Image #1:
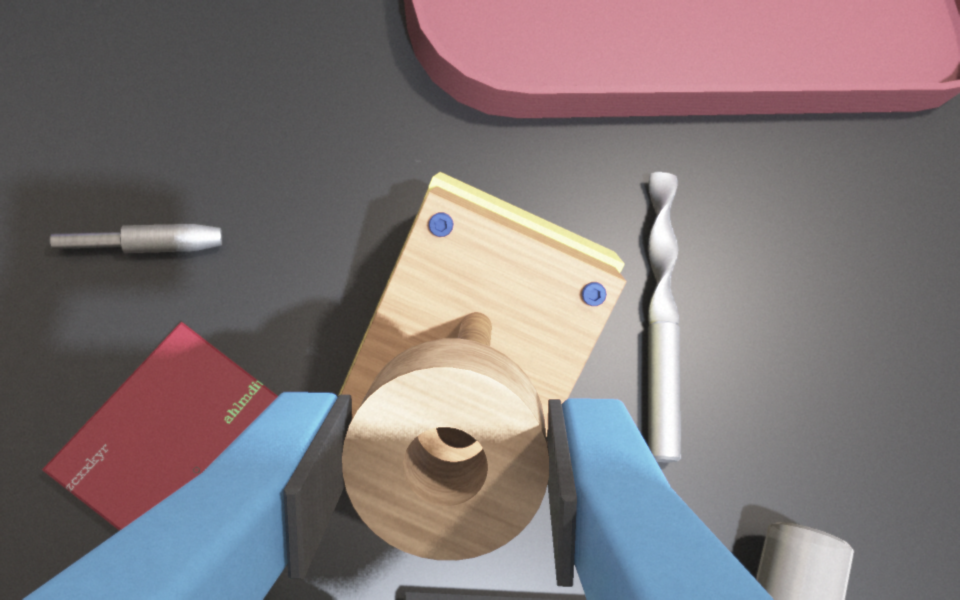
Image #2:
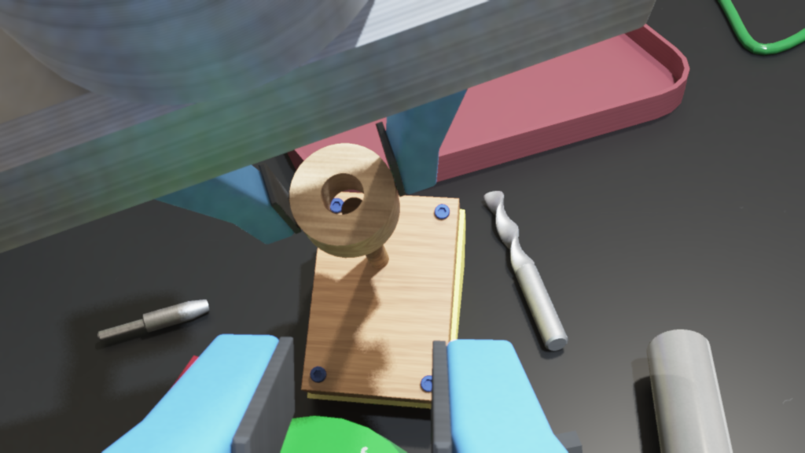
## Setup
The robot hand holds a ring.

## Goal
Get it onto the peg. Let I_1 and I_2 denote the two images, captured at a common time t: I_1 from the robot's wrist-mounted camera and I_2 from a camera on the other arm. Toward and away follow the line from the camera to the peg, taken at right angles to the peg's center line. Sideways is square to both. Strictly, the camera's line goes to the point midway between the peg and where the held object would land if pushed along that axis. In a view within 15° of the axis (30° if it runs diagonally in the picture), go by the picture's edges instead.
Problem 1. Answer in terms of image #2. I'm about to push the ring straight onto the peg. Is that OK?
Yes. It's lined up and straight, so guide it straight on.
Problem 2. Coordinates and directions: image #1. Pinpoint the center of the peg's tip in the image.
(459, 426)
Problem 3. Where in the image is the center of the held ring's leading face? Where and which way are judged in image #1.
(453, 426)
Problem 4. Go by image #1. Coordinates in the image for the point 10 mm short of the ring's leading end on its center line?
(448, 452)
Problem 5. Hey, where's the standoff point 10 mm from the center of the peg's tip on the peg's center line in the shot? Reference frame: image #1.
(454, 452)
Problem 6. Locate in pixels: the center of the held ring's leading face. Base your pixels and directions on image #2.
(350, 209)
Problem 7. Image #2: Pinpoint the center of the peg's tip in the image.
(353, 209)
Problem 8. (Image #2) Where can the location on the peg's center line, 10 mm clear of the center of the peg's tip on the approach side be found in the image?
(348, 198)
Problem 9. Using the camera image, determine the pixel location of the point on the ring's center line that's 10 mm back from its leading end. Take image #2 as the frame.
(344, 199)
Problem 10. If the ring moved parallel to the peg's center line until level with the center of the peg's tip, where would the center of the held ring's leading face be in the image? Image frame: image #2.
(350, 209)
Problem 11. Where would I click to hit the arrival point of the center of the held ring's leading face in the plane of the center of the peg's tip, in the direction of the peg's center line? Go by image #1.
(453, 425)
